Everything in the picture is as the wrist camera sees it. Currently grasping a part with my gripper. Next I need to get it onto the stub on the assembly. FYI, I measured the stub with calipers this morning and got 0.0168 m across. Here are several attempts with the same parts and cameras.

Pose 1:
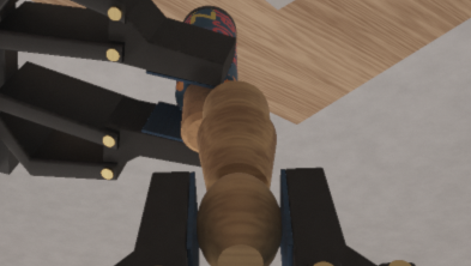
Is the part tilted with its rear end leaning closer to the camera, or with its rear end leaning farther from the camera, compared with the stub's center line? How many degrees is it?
closer, 8 degrees
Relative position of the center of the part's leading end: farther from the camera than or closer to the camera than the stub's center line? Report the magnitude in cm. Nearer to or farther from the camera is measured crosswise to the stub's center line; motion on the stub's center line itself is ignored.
closer, 1.03 cm
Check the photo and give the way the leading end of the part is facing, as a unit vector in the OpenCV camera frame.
[-0.01, -0.47, 0.88]

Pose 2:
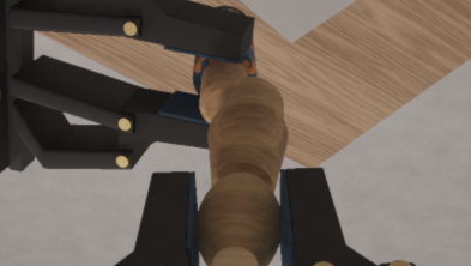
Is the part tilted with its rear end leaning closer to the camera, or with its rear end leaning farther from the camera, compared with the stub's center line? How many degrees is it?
farther, 1 degree
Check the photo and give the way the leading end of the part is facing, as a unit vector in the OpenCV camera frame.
[0.06, -0.49, 0.87]

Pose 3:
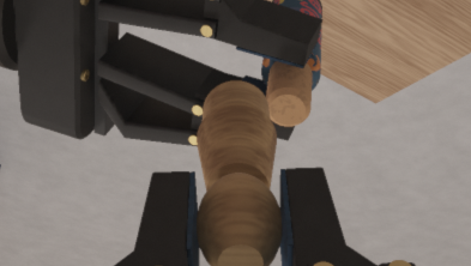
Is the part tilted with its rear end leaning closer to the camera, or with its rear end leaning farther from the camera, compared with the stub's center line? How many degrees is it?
closer, 11 degrees
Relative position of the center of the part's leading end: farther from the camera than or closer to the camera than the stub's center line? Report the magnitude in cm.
closer, 1.22 cm
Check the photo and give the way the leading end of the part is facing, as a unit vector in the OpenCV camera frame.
[-0.01, -0.47, 0.88]

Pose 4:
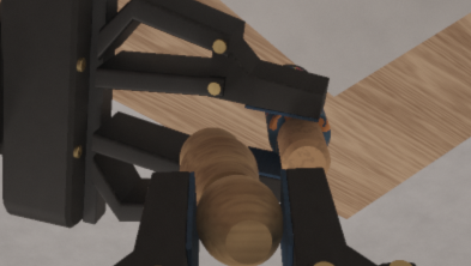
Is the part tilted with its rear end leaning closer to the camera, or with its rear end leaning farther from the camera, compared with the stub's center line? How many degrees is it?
closer, 10 degrees
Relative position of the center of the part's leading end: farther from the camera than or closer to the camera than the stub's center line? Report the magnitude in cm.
closer, 0.64 cm
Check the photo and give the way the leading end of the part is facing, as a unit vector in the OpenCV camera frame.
[-0.12, -0.24, 0.96]

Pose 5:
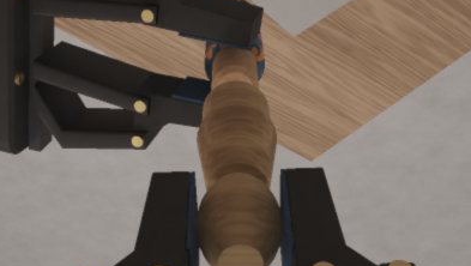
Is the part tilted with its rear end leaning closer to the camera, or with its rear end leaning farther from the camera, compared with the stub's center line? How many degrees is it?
0 degrees
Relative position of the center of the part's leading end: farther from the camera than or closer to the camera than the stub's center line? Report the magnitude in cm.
0.00 cm
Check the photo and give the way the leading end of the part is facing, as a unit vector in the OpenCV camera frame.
[-0.01, -0.47, 0.88]

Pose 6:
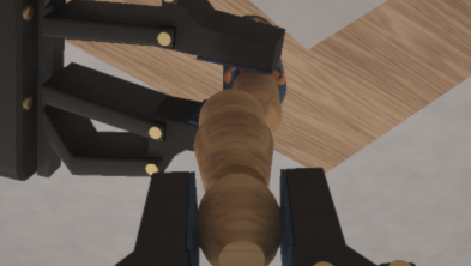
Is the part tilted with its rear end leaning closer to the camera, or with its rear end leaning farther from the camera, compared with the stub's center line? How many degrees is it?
closer, 3 degrees
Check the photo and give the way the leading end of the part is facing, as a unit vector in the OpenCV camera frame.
[-0.02, -0.43, 0.90]

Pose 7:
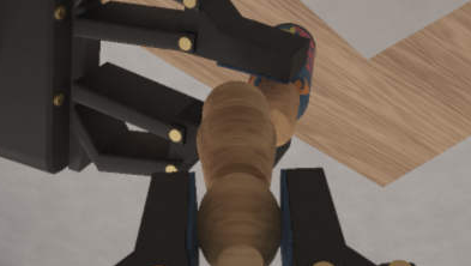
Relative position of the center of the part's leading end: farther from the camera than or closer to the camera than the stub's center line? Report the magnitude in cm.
closer, 0.24 cm
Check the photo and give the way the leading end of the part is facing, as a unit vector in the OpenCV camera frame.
[-0.01, -0.47, 0.88]
